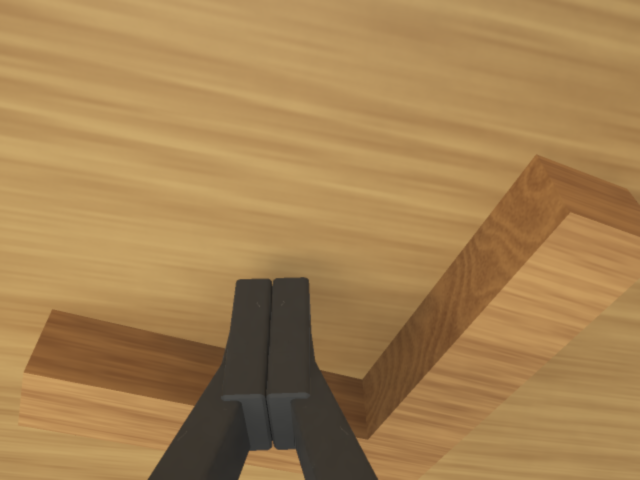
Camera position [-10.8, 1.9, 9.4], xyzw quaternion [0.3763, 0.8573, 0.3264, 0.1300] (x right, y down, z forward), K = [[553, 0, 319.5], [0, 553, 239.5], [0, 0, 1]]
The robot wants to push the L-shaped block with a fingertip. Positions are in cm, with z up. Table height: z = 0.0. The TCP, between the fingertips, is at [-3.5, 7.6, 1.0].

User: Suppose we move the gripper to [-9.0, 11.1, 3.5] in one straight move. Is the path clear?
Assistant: Yes
